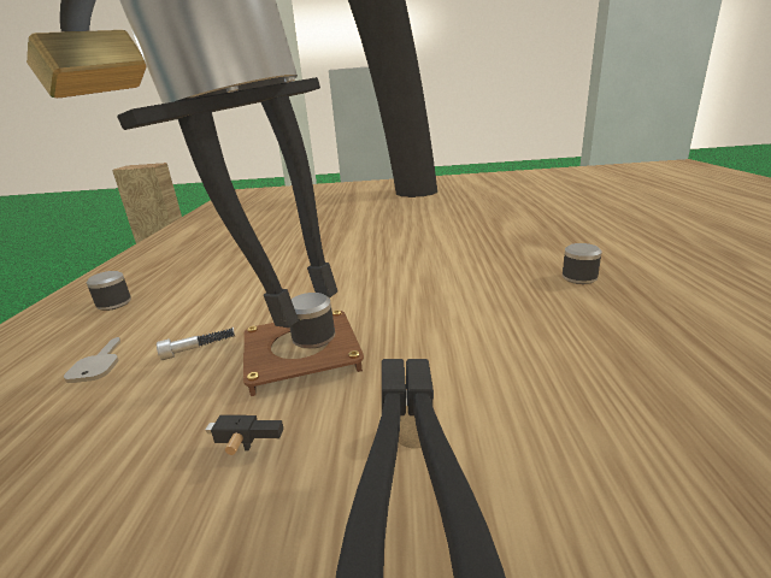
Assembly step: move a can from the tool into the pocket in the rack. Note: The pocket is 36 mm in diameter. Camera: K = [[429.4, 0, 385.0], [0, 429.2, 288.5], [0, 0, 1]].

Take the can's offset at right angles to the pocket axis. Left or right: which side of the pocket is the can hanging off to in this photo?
right
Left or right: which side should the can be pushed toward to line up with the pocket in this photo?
left
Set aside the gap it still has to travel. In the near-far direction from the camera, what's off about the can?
It's too near the camera.
